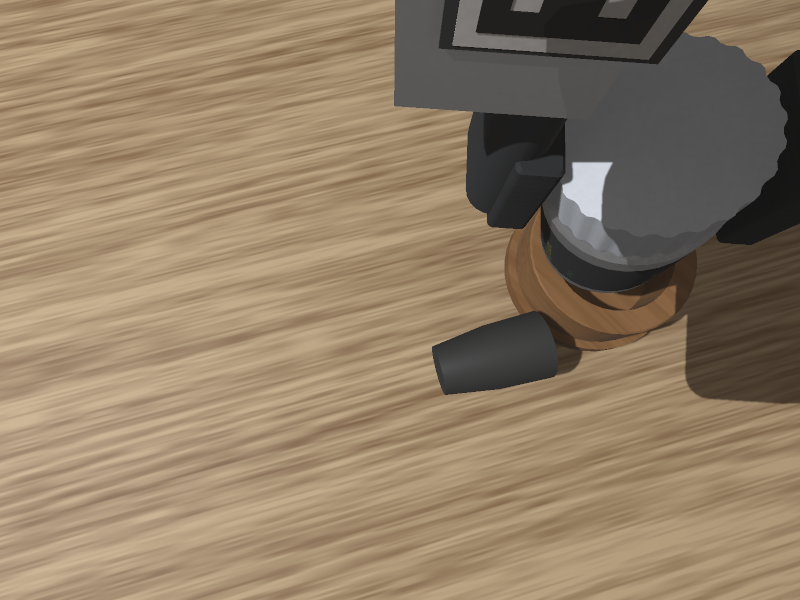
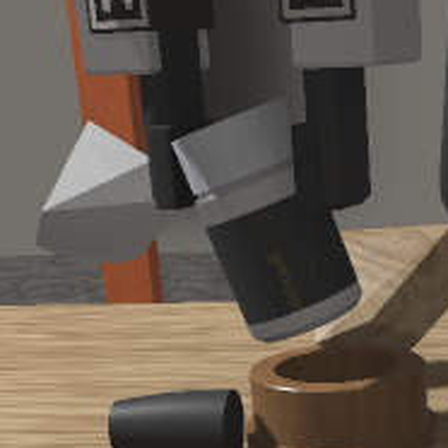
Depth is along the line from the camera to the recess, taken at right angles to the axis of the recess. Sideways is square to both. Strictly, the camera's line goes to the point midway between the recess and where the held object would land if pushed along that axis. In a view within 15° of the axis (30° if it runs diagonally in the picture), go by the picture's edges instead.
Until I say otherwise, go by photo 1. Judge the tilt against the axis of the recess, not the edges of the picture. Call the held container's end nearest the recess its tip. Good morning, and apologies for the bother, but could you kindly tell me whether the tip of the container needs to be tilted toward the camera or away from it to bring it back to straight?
Toward

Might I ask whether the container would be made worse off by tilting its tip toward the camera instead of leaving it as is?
No

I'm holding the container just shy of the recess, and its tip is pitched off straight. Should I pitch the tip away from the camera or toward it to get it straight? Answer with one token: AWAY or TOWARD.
TOWARD

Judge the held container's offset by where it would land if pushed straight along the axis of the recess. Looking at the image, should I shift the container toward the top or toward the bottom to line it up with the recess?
Shift it toward the bottom of the image.

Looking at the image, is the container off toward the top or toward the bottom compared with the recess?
It's off toward the top of the image.

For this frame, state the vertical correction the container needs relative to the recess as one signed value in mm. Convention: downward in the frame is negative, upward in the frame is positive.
-4.5 mm

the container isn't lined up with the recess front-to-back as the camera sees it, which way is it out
forward, toward the camera

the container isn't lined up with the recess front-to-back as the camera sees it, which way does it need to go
back, away from the camera

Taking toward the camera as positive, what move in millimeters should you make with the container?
-4.9 mm
